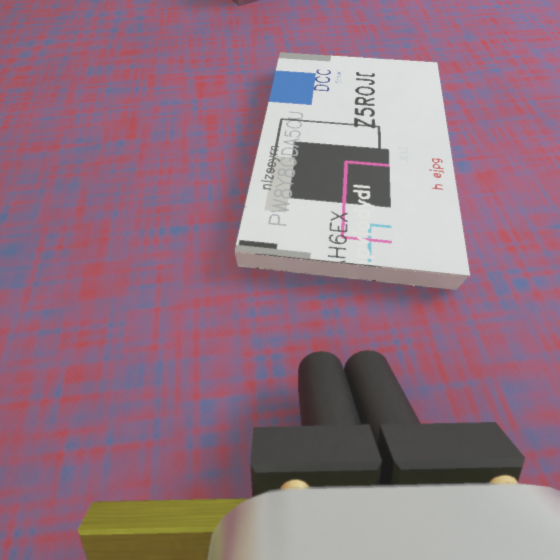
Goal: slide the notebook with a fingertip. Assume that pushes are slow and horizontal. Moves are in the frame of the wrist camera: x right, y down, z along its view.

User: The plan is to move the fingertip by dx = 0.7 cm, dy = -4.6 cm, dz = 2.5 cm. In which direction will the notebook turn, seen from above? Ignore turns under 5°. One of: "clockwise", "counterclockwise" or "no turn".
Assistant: no turn

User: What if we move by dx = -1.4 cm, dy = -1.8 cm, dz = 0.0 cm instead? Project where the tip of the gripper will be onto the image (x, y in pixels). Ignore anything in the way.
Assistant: (298, 317)

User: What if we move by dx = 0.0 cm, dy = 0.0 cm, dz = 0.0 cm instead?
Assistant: (342, 374)

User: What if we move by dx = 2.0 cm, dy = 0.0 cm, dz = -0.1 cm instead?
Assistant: (406, 376)

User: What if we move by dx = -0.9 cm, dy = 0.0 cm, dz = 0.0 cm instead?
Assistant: (311, 375)

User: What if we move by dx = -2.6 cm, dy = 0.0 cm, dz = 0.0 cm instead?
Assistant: (259, 375)
